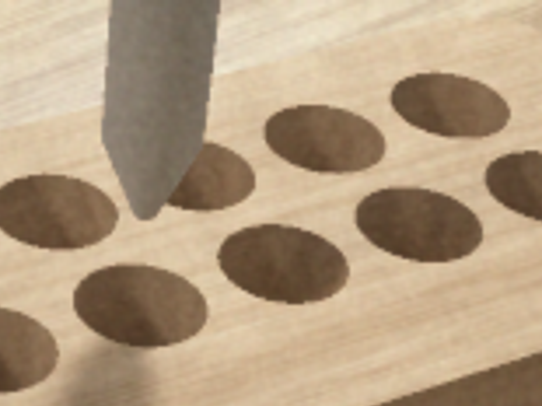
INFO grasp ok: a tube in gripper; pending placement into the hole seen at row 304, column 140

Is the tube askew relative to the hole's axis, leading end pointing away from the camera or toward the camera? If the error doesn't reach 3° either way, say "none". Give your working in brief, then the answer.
Leading end at [145, 213]
10 mm back along its center line: [154, 115]
If it were straight, that would be at [162, 110]
The difference has a component of 5.7 px toward the camera
At about 6.43 px/mm, that's 5.7 / 6.43 = 0.9 mm
Its rear end leans asin(0.9 / 10) = 5° that way, so its leading end points away from the camera
=> away
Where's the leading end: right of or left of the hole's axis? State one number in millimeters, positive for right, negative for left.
-0.9
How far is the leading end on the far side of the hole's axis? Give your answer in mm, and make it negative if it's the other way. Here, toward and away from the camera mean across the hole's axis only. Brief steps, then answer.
Leading end at [145, 213], hole at [140, 304]
Gap along the axis ≈ 5.7 mm
Pushed straight in, it lands at [136, 266]
Its miss has a component of 36.9 px away from the camera
Scale that way ≈ 6.64 px/mm
Offset = 36.9 / 6.64 = 5.6 mm
=> +5.6
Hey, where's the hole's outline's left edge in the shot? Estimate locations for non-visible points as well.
[73, 294]
